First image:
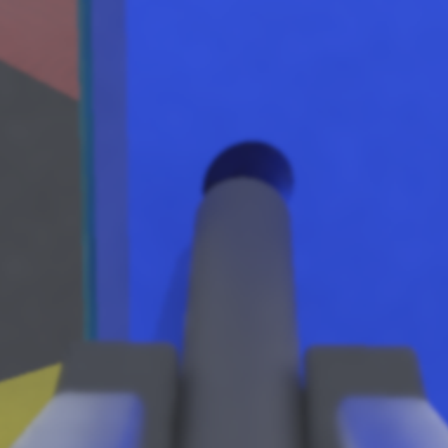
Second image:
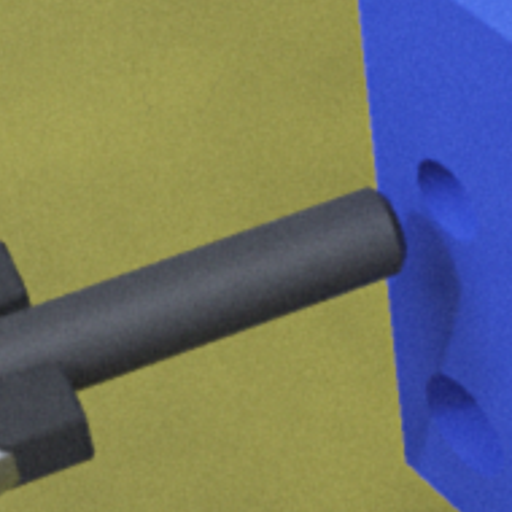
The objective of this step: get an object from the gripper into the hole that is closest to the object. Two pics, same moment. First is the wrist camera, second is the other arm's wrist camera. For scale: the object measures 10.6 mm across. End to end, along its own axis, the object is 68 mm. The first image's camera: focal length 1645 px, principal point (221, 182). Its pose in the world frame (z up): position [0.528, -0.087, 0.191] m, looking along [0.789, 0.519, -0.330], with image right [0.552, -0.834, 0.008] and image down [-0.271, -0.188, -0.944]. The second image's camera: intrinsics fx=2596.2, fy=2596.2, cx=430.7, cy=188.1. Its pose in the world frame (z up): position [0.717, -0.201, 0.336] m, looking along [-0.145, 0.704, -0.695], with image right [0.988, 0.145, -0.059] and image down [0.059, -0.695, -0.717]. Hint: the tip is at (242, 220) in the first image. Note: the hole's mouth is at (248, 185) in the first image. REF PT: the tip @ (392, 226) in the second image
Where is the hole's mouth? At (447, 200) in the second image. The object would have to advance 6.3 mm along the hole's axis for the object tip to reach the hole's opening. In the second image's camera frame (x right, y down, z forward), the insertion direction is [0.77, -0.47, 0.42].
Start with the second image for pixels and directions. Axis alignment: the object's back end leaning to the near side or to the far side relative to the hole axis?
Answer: far side

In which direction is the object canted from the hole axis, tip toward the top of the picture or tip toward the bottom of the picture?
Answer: down

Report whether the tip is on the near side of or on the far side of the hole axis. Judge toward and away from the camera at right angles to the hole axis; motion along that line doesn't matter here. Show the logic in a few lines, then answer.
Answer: The second image: tip at (392, 226), hole at (447, 200)
The first image: tip at (242, 220), hole at (248, 185)
Let g be the gap along the axis, d the offset away from the second image's camera, and s the offset downward in the second image
s ≈ -0.7 mm
In the second image it looks 6.8 mm out along the axis: 0.9 g + 0.43 d = 6.8
In the first image it looks -2.9 mm across the axis (right is positive): -0.97 d + 0.23 s = -2.9
Solving: g = 6.2 mm, d = 2.8 mm
So: far side
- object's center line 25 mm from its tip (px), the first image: (241, 313)
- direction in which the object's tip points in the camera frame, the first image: [0.02, -0.33, 0.94]
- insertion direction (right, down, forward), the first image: [-0.25, -0.32, 0.91]
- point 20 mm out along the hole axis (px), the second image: (308, 286)
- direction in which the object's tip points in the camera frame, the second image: [0.91, -0.33, 0.25]
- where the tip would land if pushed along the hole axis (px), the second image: (435, 200)
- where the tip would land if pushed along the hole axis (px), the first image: (228, 201)

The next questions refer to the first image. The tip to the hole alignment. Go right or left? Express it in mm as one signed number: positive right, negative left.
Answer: 2.3

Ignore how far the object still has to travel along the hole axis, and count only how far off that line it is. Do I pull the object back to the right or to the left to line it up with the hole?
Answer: right
